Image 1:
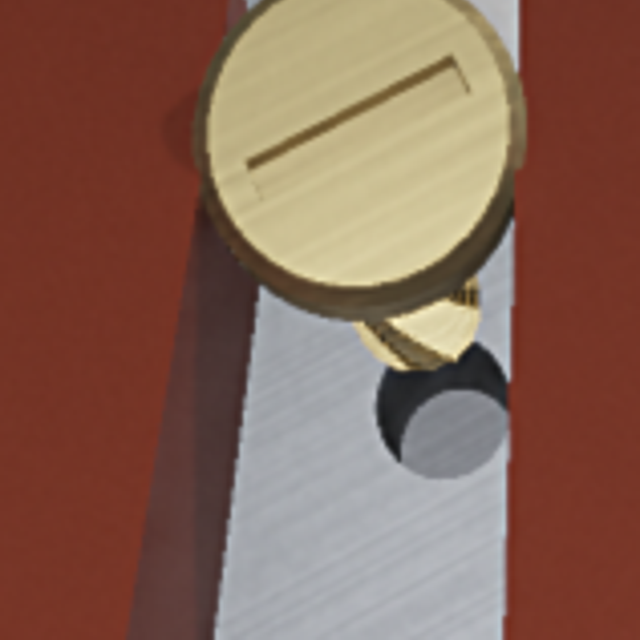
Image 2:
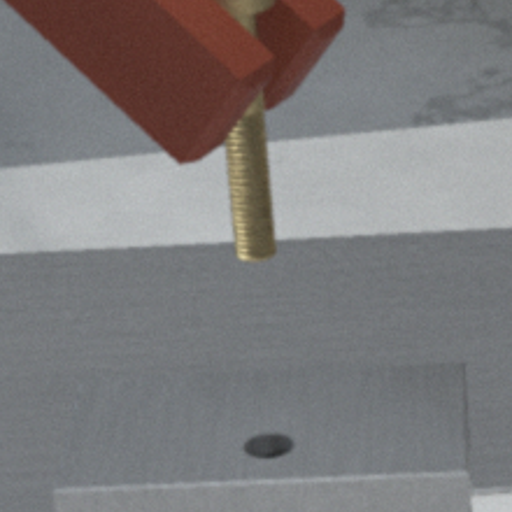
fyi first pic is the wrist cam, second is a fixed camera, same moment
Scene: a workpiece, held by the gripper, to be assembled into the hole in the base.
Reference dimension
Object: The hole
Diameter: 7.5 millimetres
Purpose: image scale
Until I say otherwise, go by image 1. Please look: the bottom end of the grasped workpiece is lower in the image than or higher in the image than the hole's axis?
Higher
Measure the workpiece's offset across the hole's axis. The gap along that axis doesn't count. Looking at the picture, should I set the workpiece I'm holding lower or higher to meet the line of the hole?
lower
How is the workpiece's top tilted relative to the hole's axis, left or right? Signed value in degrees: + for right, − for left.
0
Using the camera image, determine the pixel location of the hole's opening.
[443, 405]
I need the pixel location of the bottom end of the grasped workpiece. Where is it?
[417, 303]
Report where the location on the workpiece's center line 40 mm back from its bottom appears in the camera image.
[361, 134]
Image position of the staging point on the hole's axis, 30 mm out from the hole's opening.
[417, 329]
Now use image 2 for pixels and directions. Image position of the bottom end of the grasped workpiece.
[256, 253]
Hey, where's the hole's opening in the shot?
[268, 446]
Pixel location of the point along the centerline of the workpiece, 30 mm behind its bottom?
[237, 52]
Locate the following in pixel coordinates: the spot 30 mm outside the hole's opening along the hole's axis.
[251, 263]
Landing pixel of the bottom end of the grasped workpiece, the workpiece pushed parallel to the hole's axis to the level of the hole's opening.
[273, 447]
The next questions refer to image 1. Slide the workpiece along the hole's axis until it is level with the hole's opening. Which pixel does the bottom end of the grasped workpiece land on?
[445, 387]
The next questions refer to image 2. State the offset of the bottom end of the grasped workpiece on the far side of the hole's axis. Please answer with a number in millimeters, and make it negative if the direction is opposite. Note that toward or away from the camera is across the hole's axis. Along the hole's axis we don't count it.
-0.5
